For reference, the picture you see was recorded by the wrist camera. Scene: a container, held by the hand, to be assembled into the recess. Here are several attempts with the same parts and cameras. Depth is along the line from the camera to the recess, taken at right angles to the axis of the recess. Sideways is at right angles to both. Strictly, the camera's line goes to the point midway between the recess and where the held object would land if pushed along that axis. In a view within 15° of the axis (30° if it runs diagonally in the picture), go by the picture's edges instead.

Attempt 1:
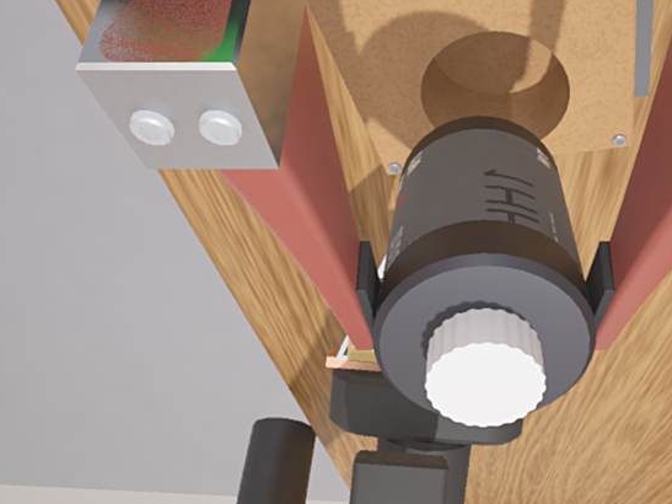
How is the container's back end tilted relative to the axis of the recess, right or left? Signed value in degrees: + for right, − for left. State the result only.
2
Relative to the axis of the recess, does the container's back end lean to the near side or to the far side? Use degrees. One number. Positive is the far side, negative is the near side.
-21
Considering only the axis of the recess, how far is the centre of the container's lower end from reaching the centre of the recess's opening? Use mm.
47.1 mm

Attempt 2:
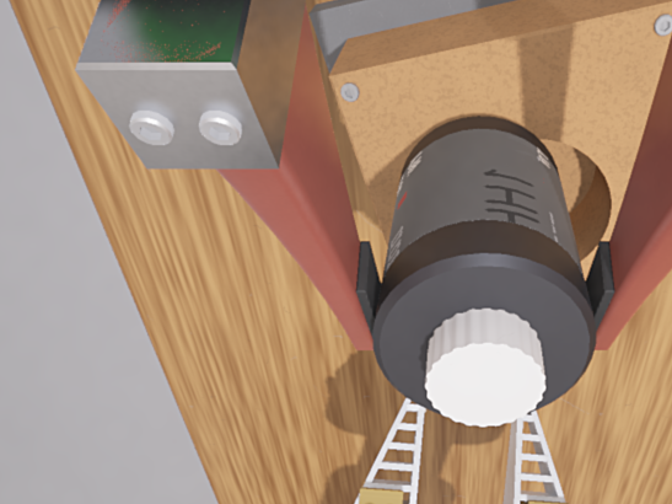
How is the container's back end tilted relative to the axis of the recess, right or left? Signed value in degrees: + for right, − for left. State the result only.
0
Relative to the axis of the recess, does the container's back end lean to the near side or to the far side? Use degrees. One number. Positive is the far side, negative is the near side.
0
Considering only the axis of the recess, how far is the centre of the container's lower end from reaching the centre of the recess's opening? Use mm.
2.0 mm

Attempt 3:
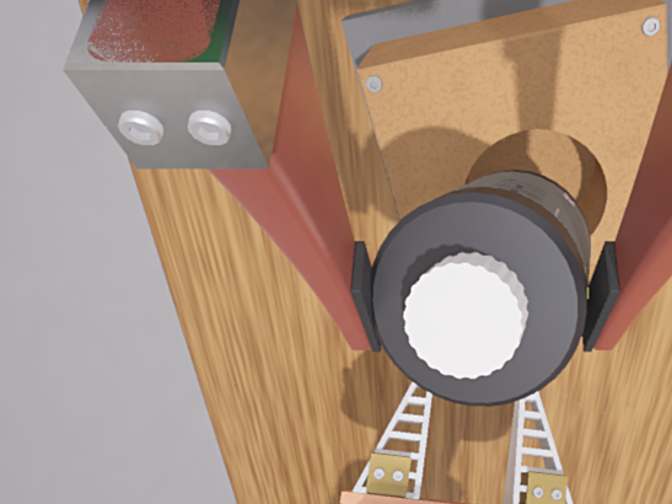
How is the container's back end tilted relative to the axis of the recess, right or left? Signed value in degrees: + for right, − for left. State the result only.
-7
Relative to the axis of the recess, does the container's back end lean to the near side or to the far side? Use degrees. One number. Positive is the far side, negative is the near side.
-19
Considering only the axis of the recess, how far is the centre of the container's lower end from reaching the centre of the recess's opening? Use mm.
25.8 mm

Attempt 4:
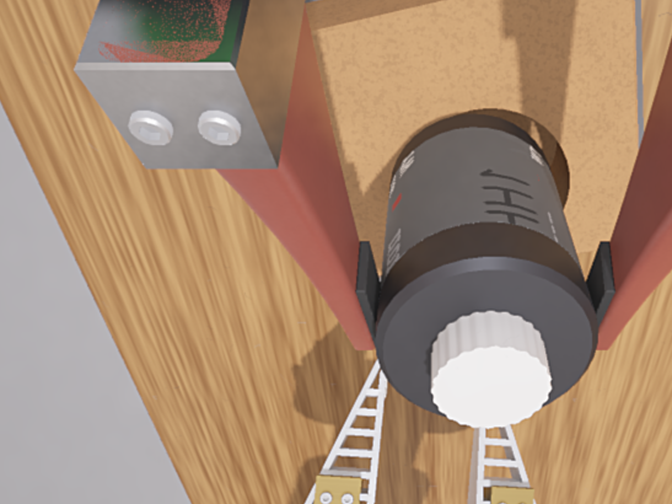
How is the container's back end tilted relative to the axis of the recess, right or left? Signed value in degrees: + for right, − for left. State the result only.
2
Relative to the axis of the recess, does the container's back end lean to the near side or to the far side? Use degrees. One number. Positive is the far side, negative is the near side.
1
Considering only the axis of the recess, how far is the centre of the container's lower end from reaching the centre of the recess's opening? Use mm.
1.0 mm

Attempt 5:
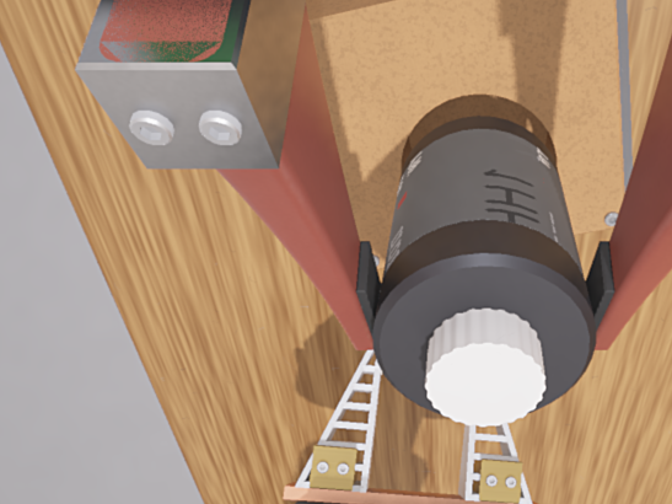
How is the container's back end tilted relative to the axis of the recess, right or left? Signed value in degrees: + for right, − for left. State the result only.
0
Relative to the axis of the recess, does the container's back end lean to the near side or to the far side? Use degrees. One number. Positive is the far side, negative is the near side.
0
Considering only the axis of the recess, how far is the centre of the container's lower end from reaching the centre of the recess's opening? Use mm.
14.9 mm

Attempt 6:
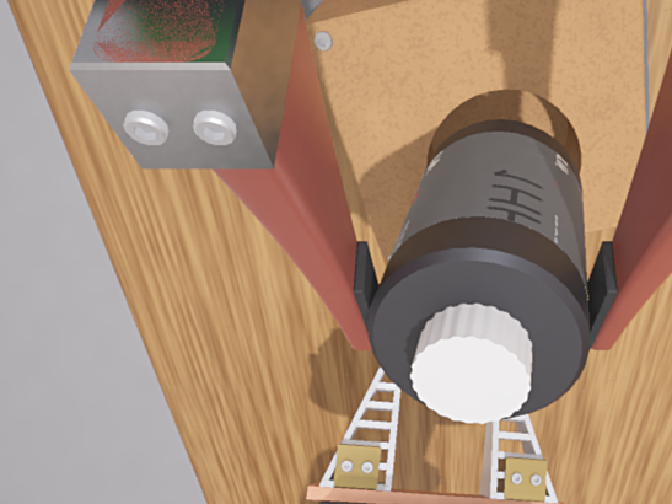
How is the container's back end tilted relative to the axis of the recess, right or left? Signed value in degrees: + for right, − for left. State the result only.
-8
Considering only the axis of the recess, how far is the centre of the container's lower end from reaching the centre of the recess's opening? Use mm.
17.9 mm

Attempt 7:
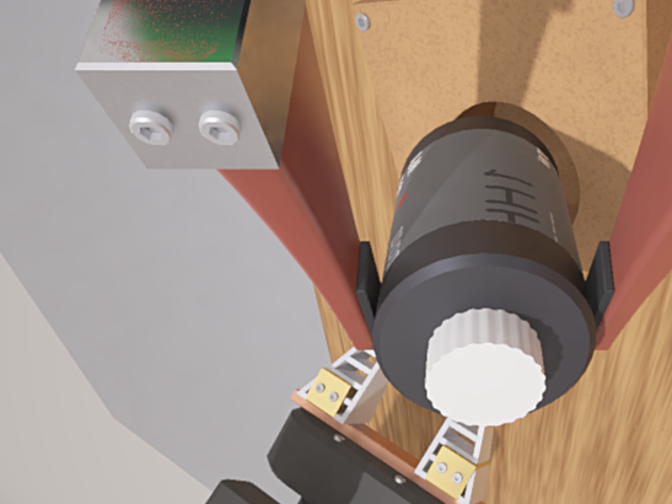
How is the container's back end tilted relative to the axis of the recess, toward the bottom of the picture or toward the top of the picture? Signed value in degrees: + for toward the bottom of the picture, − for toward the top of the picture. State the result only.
22
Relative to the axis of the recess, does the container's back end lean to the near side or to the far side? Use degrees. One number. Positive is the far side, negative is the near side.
-26
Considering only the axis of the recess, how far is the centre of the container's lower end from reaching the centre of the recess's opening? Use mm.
14.6 mm

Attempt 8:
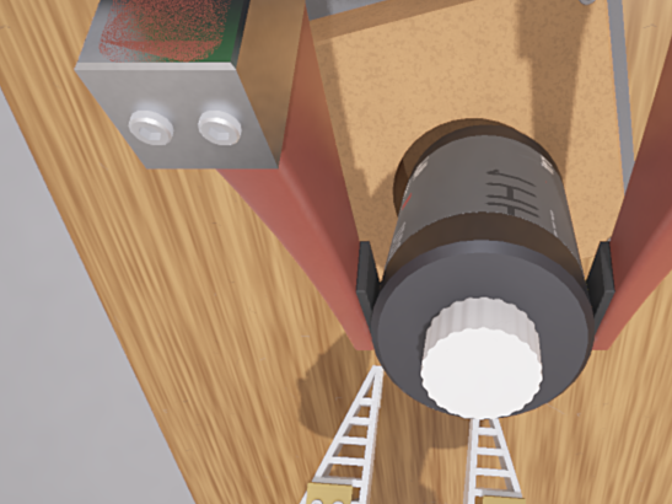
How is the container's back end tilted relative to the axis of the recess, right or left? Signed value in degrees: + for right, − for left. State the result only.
-1
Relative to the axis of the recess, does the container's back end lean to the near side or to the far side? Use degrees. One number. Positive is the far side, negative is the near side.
-2
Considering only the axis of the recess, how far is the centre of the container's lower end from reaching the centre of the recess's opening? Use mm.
1.2 mm
